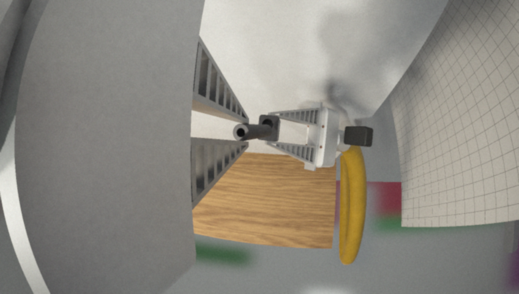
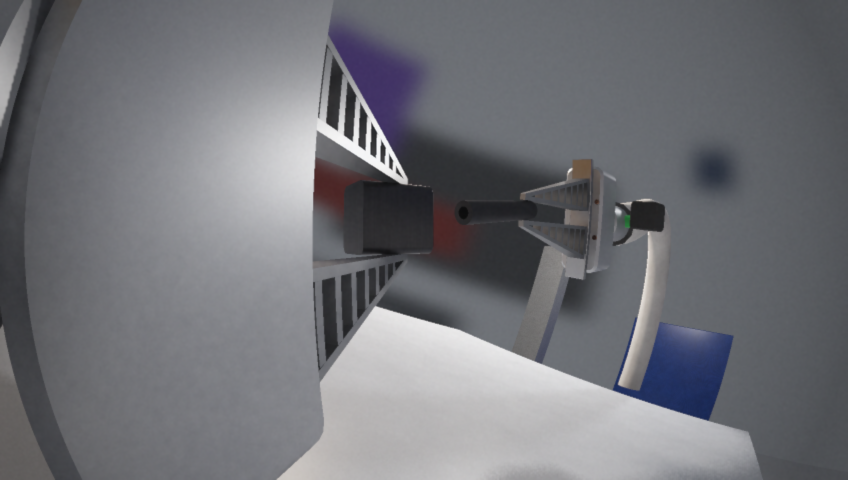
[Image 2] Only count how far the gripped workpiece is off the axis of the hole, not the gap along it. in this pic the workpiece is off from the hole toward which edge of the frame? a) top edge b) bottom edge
a

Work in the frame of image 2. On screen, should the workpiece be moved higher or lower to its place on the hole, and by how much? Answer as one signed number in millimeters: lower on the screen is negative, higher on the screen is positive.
-10 mm

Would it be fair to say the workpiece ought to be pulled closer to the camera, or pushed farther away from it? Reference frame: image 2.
pushed

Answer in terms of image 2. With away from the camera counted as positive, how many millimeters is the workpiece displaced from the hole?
-2 mm

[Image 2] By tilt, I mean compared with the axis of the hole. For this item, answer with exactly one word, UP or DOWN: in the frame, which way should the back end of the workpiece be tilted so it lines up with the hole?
DOWN

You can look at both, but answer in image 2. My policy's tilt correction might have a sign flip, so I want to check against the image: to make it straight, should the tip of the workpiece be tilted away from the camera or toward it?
The tip should be tilted away from the camera.

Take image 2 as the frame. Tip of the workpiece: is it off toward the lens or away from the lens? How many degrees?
Toward the lens, 8°
